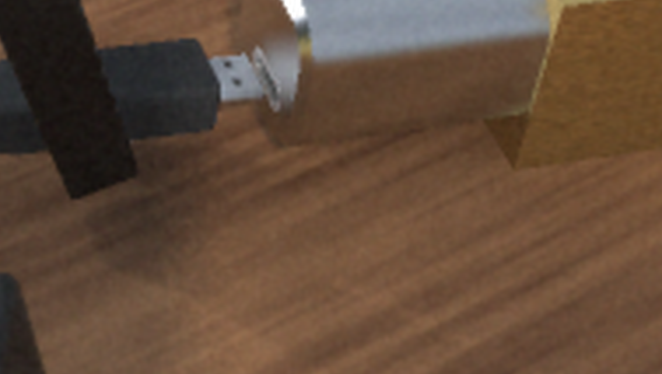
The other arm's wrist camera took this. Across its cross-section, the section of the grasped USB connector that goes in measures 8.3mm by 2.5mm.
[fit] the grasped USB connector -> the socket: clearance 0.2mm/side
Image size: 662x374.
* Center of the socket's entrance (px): [267, 79]
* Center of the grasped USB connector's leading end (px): [254, 77]
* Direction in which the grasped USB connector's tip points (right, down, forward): [0.96, -0.09, 0.28]
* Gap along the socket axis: 1.3 mm
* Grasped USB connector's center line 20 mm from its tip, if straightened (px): [112, 96]
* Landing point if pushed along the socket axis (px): [263, 76]
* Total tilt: 2°
